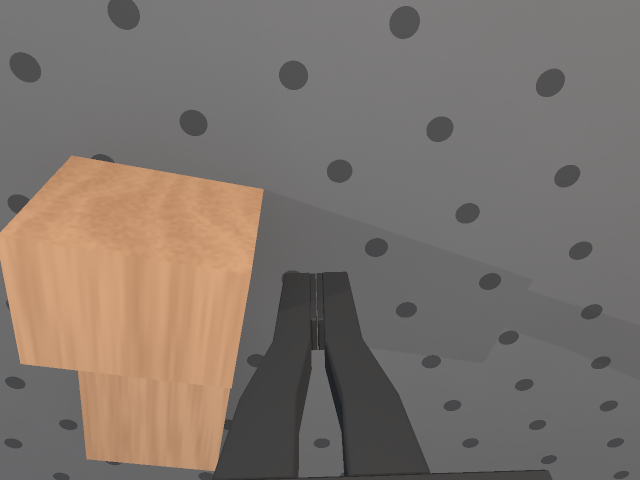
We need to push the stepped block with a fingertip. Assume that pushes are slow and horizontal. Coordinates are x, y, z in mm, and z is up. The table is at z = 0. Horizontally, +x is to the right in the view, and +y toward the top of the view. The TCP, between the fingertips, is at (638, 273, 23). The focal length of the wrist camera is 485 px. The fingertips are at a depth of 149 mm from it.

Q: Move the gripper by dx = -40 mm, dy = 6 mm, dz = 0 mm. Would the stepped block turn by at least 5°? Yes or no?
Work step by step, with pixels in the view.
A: The push goes from (316, 288) to (183, 275).
In the view, it goes mostly left.
The center of mass is at (153, 319). Projected to the push's height, it's at (148, 335).
The push's line passes above the center of mass.
Pushing left, above the center of mass, turns it counterclockwise.
Answer: Yes

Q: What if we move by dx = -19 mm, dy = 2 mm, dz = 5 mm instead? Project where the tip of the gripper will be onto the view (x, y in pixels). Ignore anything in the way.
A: (253, 296)

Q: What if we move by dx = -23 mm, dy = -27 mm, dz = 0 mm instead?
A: (249, 349)

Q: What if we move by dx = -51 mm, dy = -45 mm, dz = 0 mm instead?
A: (174, 385)

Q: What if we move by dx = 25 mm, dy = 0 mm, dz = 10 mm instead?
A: (402, 308)

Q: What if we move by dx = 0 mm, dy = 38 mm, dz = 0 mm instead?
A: (315, 176)

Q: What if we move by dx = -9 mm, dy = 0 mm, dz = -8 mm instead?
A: (286, 272)

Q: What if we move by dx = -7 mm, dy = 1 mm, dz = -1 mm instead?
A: (294, 283)
